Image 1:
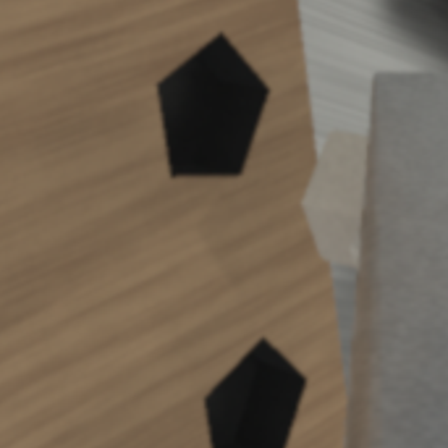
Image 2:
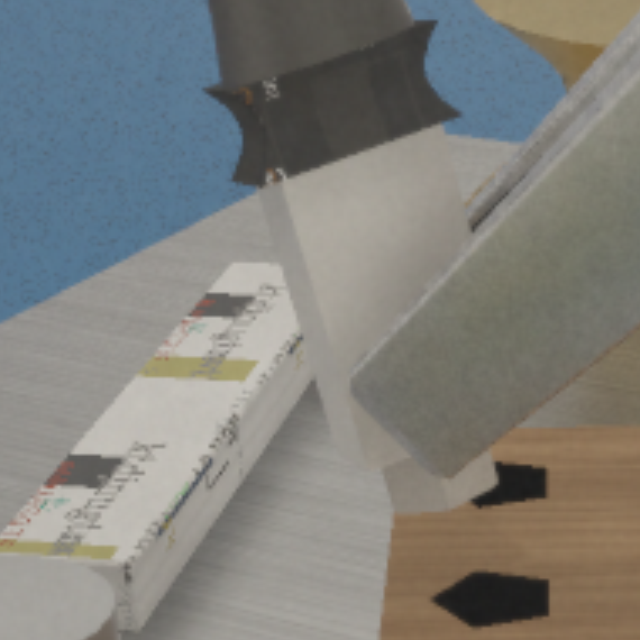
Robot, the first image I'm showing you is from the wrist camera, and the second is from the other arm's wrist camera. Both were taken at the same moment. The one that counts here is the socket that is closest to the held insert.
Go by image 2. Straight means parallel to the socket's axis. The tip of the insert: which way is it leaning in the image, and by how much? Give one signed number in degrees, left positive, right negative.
-14°
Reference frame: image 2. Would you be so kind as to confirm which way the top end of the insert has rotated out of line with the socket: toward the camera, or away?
Away
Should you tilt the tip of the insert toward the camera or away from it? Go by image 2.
away
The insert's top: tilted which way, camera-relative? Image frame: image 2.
Away from the camera.
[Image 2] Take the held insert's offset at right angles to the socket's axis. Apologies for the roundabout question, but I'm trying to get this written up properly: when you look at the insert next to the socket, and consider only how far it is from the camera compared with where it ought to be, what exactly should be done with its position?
Move it closer to the camera
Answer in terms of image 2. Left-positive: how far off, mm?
5.7 mm
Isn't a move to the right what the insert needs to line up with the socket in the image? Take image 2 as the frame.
Yes
